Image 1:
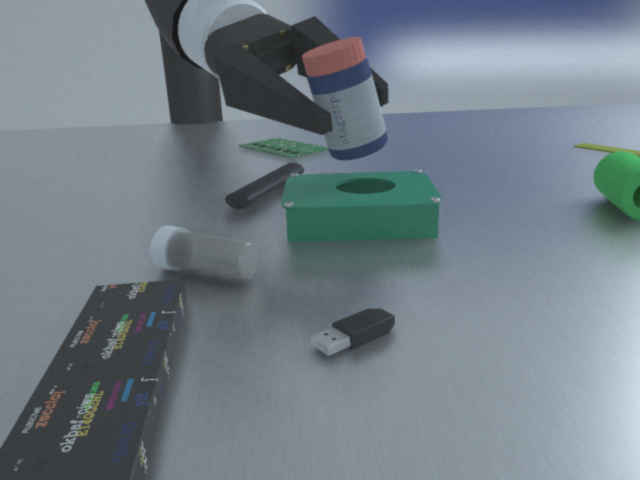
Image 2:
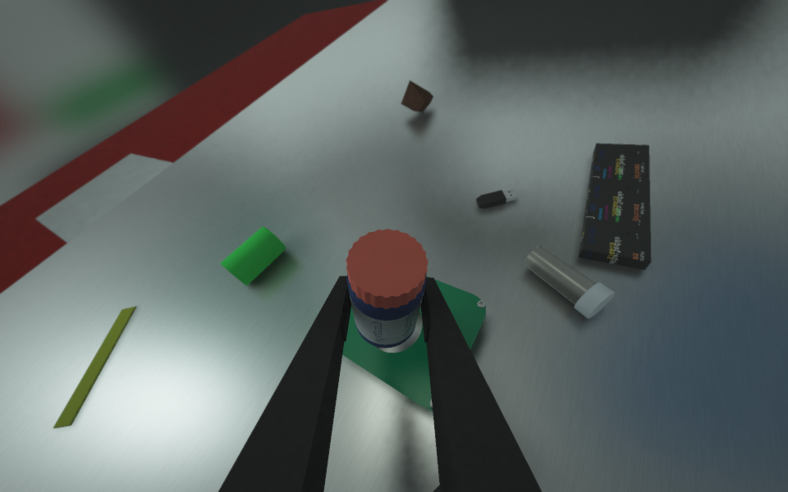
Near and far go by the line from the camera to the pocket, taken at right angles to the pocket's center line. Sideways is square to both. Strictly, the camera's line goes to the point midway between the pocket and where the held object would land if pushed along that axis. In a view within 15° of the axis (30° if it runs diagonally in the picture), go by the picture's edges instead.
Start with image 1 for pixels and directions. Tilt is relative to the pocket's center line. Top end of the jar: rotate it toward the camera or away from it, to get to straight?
Away
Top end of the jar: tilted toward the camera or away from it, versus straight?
Toward
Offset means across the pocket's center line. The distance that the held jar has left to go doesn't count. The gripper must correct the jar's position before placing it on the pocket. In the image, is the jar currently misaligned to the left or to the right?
To the left
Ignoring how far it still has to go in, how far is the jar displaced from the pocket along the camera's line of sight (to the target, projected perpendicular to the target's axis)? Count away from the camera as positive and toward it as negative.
+4.8 mm
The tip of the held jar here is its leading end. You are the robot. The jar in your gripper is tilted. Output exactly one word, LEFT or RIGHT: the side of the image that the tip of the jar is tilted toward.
RIGHT
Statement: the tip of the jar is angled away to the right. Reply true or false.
true
